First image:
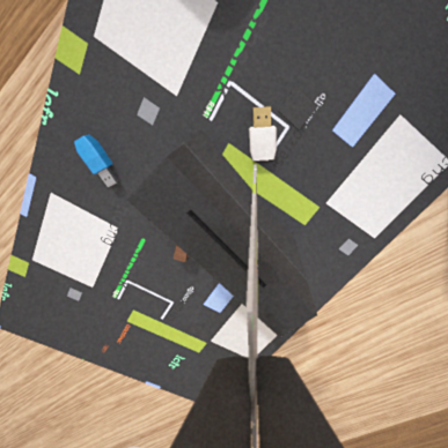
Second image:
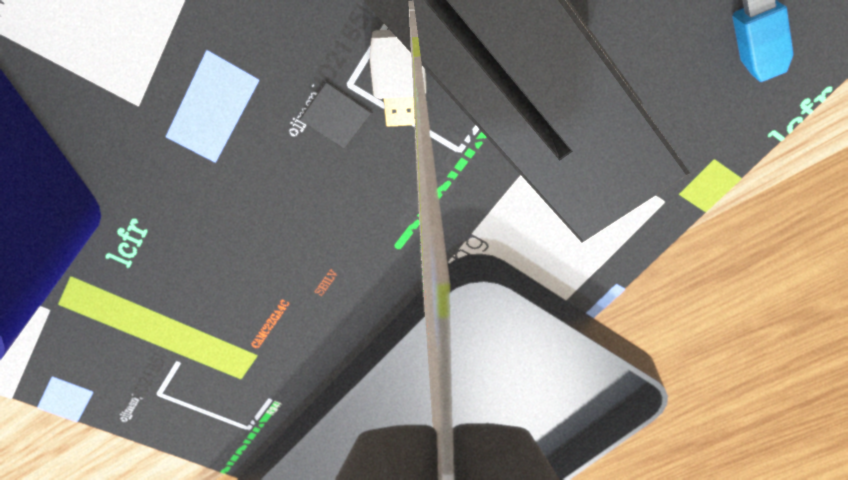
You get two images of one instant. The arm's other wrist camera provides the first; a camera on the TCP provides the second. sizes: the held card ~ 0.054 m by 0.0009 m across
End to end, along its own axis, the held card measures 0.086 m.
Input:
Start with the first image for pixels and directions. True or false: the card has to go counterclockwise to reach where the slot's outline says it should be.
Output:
True.
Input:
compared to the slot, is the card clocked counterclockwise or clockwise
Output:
clockwise
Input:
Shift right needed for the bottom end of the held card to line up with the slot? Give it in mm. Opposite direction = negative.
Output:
-12.0
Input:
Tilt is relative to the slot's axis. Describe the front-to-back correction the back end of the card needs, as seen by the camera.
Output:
Leaning toward the camera
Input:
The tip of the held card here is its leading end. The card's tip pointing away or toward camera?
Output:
toward
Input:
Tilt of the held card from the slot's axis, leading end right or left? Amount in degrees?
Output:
right, 2°
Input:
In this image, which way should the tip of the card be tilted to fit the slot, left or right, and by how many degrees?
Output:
Left, 2 degrees
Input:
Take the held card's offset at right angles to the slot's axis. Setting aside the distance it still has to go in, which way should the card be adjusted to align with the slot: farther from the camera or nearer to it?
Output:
Farther
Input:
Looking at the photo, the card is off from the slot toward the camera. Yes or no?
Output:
Yes
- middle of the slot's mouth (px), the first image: [229, 252]
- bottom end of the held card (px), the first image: [256, 226]
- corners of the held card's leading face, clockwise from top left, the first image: [254, 167], [256, 167], [257, 272], [256, 272]
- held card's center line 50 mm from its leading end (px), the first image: [254, 296]
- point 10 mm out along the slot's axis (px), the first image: [228, 262]
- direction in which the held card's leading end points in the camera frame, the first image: [0.04, -0.59, 0.81]
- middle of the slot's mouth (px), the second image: [483, 56]
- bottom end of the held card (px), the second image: [417, 141]
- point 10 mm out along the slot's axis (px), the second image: [487, 75]
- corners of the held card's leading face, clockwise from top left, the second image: [408, 8], [413, 8], [424, 248], [420, 249]
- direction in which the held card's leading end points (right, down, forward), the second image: [-0.04, -0.53, 0.85]
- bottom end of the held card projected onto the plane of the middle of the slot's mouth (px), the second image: [417, 132]
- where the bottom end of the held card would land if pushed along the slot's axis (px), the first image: [256, 222]
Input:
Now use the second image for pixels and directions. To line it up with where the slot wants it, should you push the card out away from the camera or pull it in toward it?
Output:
Pull in
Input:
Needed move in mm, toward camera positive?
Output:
14.1 mm
